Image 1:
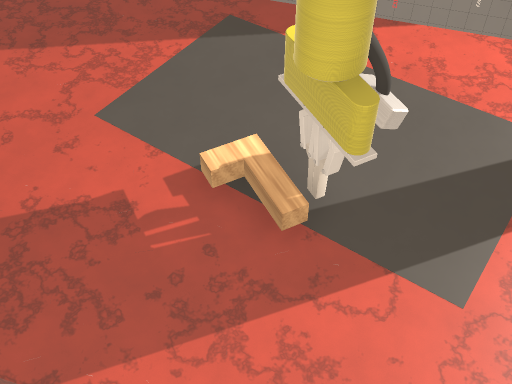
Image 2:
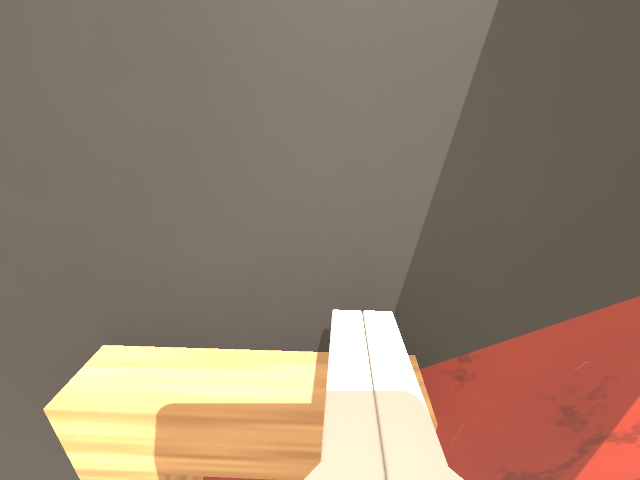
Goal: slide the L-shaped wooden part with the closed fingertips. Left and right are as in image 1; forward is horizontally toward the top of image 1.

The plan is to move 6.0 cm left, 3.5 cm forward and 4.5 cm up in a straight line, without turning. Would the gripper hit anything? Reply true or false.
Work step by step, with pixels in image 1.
Path of the gripper's tip: (315, 191) to (257, 136)
Height above the table: 1.1 cm to 5.6 cm
Nothing is in the way.
Answer: false
